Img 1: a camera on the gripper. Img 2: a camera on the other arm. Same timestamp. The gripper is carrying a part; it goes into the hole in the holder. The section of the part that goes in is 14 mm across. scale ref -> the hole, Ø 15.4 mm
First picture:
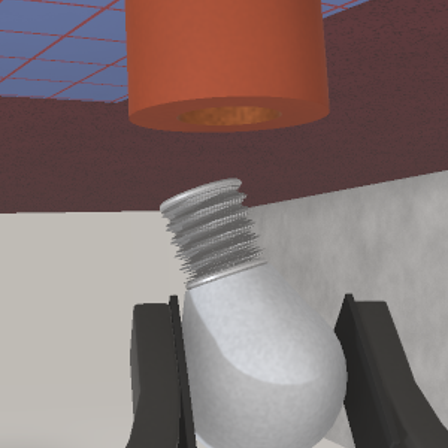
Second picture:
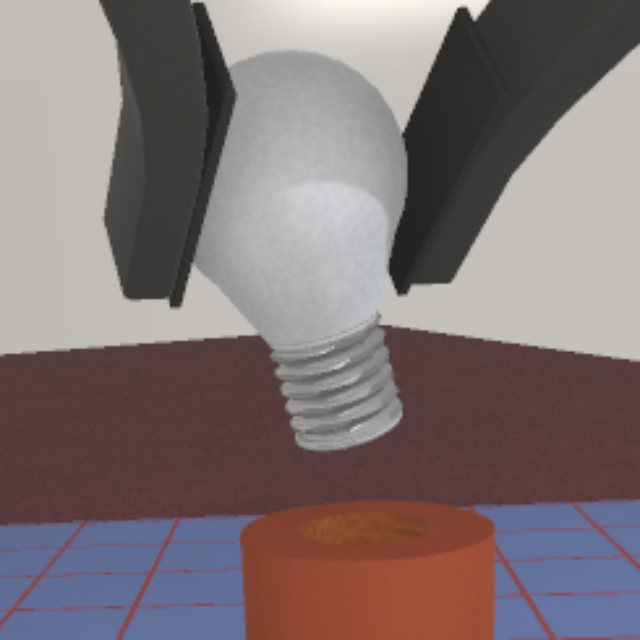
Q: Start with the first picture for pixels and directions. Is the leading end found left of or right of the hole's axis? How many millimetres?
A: Left, 5 mm
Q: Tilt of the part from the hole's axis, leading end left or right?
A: Left
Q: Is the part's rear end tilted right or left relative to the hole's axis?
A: Right
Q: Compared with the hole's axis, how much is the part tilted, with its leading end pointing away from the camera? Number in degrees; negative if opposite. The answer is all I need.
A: 3
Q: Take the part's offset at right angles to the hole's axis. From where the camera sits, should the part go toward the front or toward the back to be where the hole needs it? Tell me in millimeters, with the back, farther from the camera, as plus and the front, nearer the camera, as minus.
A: -10 mm
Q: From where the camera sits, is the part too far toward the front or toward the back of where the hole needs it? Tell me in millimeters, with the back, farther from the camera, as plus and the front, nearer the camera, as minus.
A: +10 mm
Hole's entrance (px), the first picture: (229, 116)
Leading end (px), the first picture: (199, 192)
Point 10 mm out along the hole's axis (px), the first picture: (232, 185)
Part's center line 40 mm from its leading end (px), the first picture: (277, 436)
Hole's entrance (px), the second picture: (365, 527)
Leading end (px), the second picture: (349, 428)
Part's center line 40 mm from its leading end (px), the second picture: (262, 94)
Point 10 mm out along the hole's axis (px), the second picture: (363, 443)
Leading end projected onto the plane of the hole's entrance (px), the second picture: (350, 507)
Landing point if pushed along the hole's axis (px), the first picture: (196, 128)
